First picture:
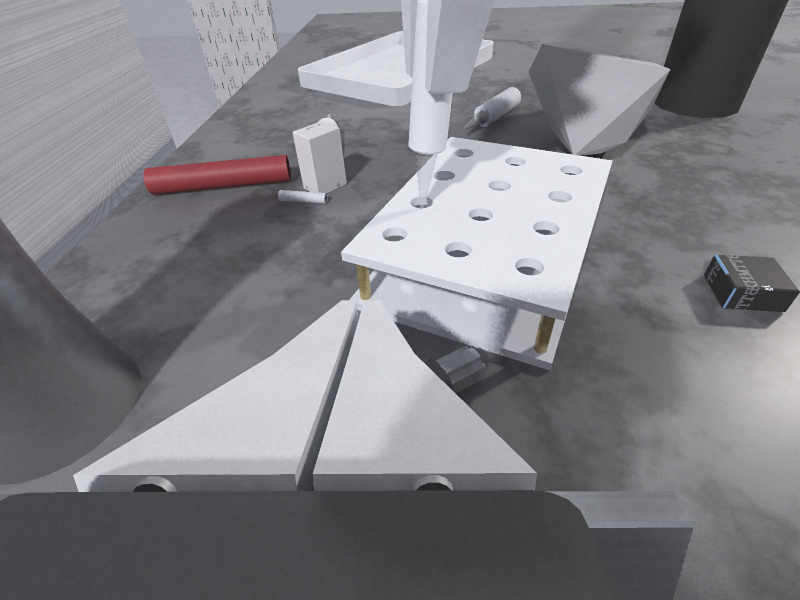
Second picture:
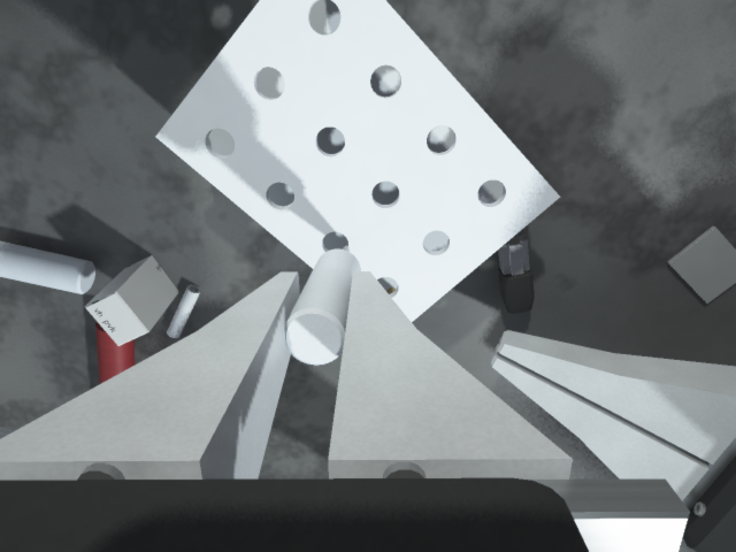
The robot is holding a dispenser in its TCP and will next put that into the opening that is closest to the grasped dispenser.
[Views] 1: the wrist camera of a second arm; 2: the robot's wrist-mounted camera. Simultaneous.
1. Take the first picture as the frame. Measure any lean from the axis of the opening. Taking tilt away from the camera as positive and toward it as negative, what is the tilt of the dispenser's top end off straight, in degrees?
+5°

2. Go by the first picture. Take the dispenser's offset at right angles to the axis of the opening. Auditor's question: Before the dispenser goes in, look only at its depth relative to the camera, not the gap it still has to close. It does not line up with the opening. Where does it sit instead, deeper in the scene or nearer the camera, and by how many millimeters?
Nearer the camera, 4.7 mm

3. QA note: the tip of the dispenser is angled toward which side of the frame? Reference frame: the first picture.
Left

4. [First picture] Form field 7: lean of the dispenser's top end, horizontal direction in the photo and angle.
Right, 5°
